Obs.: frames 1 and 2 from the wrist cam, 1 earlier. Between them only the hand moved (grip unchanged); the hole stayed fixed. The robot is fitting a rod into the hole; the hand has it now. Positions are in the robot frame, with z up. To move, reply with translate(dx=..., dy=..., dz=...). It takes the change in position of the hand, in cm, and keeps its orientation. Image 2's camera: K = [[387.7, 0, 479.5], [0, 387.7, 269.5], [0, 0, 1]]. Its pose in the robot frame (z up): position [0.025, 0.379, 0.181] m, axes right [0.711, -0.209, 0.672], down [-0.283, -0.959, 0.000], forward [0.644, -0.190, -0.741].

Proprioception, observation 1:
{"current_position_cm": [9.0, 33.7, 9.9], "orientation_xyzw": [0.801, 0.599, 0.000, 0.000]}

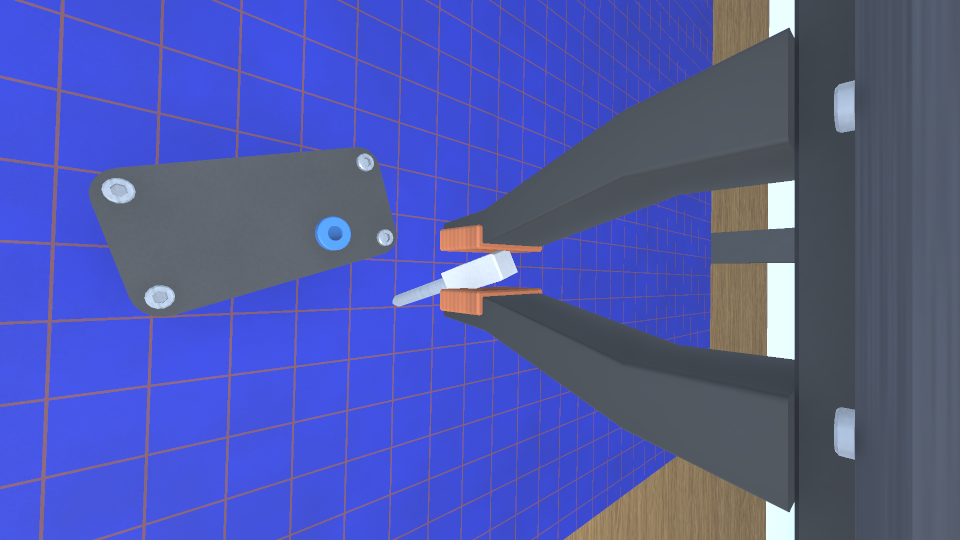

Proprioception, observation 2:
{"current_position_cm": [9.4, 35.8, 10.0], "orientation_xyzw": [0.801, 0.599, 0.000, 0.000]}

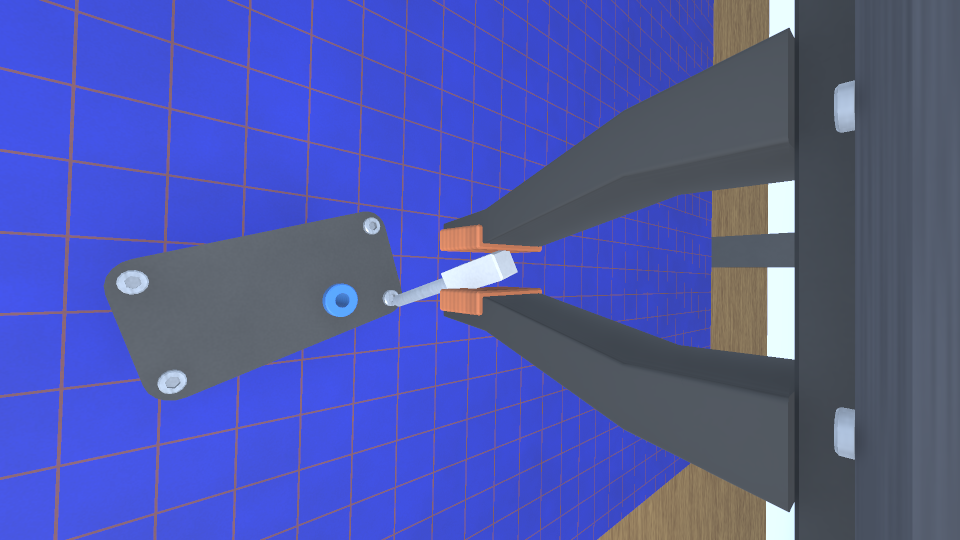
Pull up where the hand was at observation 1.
[9.0, 33.7, 9.9]
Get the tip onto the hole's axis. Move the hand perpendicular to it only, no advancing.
translate(dx=-1.6, dy=0.6, dz=0.0)
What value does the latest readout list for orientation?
[0.801, 0.599, 0.000, 0.000]
